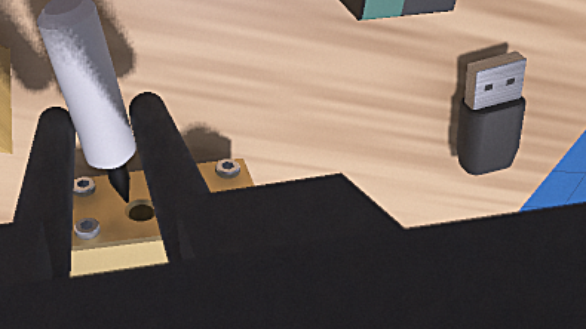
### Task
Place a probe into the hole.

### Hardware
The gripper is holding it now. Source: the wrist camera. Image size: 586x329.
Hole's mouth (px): [141, 210]
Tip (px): [127, 202]
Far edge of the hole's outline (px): [140, 201]
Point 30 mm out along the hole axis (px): [133, 108]
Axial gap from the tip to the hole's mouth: 0.003 m
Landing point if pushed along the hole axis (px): [128, 210]
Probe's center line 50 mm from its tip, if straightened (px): [108, 12]
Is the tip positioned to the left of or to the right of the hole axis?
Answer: Left
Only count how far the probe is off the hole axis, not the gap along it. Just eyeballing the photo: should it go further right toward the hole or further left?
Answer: It should go further right.
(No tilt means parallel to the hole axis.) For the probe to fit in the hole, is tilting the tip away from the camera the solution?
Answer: No
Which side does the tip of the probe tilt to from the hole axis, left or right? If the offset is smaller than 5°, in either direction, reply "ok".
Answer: Right
